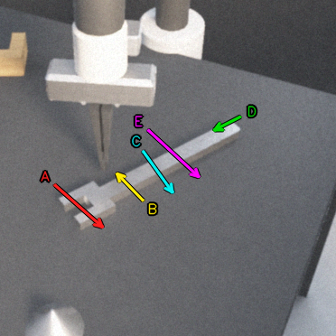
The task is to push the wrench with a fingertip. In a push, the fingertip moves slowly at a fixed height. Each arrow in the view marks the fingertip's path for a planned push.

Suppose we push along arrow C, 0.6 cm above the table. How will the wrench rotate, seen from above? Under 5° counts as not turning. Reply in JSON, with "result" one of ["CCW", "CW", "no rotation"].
{"result": "CW"}
